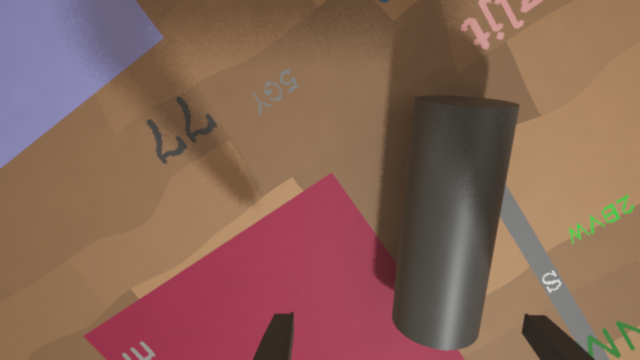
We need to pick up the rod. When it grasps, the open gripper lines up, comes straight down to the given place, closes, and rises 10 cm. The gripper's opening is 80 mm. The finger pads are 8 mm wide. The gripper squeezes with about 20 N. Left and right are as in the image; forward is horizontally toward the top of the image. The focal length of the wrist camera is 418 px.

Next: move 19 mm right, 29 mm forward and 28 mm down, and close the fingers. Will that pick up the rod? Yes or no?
Yes

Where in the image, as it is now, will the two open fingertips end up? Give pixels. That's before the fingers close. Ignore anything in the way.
[346, 216] and [550, 216]

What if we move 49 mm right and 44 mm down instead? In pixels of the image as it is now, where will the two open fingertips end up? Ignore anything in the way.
[409, 261] and [588, 262]

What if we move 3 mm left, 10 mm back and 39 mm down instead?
[293, 285] and [472, 286]

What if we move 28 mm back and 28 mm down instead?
[300, 336] and [484, 337]
